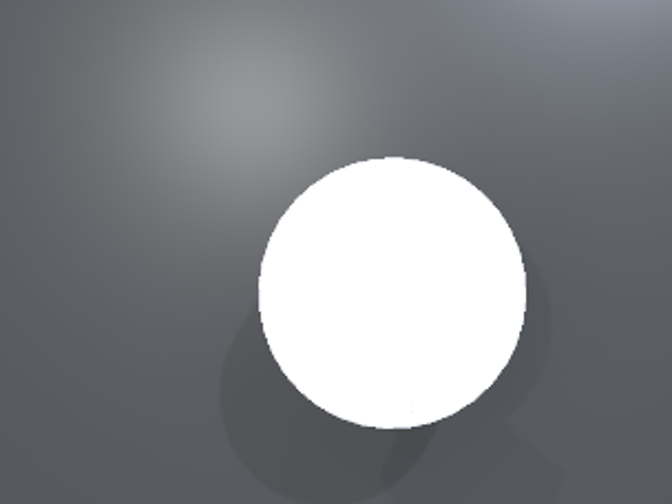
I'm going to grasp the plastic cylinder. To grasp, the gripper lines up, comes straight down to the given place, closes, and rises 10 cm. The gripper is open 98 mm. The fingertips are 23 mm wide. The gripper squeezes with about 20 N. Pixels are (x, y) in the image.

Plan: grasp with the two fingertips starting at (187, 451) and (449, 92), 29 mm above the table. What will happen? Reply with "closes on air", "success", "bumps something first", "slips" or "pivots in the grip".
success
